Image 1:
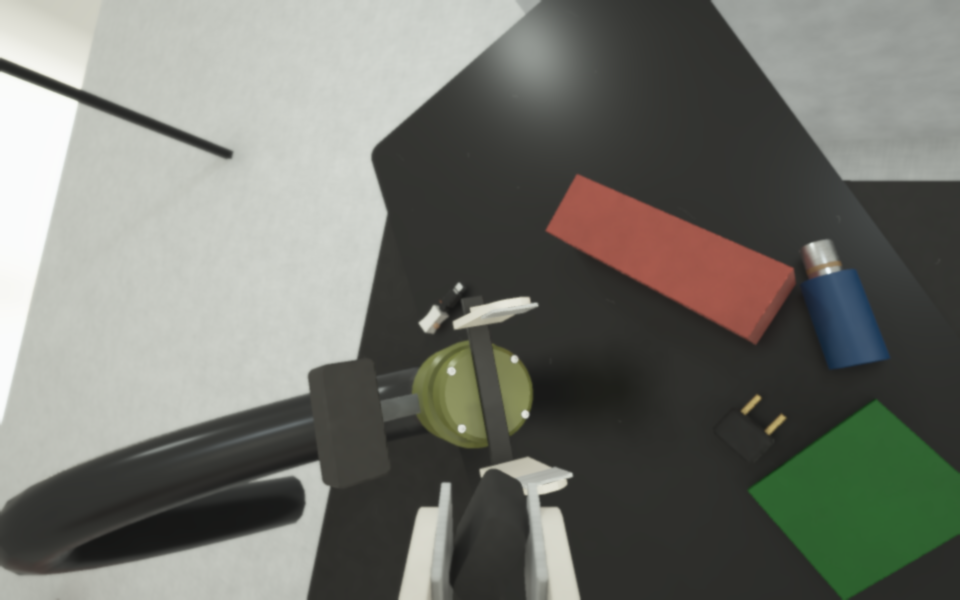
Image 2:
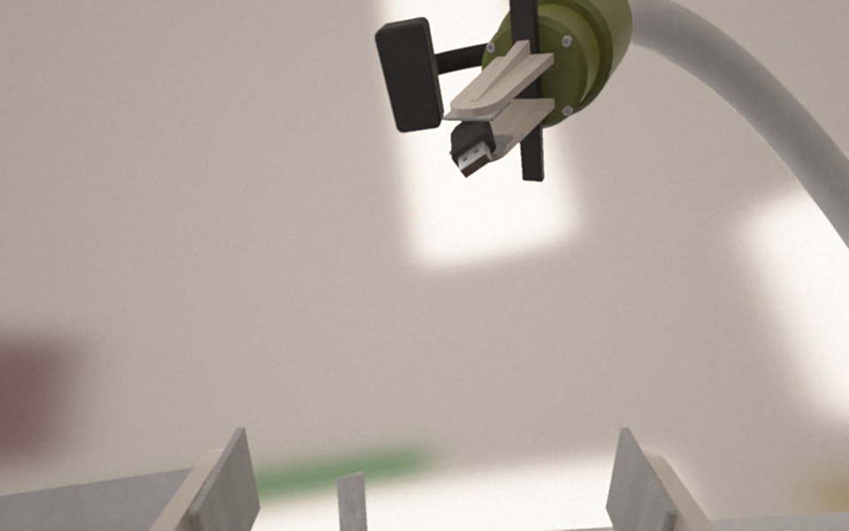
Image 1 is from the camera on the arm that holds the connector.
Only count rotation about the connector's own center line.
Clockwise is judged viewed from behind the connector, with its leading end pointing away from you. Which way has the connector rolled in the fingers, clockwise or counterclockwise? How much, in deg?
clockwise, 27°

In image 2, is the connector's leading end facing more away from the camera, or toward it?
toward
